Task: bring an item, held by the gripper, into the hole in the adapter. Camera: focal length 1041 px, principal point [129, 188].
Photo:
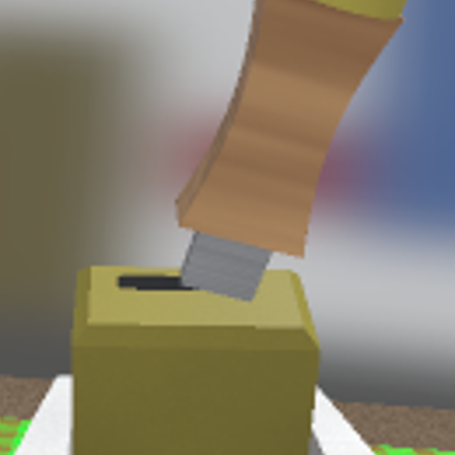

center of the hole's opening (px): [159, 282]
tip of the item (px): [215, 289]
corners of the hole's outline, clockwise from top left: [117, 274], [199, 276], [201, 290], [117, 289]
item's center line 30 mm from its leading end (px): [309, 44]
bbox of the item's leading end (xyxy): [179, 275, 250, 302]
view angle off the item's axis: 62°
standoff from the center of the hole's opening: 2.5 mm
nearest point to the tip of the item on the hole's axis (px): [159, 264]
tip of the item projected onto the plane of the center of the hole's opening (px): [213, 307]
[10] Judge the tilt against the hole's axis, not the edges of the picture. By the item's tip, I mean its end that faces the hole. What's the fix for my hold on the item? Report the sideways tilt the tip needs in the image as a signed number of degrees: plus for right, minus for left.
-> 15°
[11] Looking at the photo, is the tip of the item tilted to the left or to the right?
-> To the left.
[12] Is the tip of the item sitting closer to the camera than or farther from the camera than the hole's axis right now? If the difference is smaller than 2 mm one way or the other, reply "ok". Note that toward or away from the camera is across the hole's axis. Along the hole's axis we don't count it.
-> closer
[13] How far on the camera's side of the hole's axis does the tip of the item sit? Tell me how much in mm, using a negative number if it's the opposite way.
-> 4.8
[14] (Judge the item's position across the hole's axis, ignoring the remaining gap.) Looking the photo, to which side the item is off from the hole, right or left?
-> Right
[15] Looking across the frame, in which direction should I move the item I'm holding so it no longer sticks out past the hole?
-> To the left.
